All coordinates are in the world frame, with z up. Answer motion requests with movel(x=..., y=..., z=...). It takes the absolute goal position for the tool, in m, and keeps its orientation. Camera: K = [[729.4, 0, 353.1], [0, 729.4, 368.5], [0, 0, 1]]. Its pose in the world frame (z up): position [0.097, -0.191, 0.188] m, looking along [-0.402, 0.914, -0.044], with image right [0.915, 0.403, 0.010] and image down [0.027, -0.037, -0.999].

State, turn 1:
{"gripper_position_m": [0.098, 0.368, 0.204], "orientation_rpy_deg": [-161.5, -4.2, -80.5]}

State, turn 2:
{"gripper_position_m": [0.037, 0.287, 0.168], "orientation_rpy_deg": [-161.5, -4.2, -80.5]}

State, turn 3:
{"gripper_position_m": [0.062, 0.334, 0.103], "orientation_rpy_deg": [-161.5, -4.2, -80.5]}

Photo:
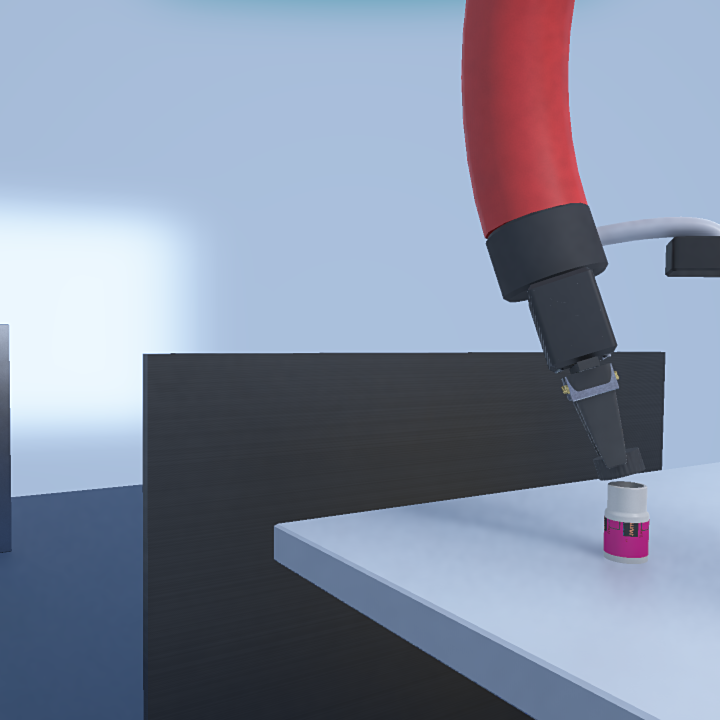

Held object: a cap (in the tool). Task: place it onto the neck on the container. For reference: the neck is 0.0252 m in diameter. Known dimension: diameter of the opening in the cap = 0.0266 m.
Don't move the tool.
movel(x=0.062, y=0.334, z=0.103)
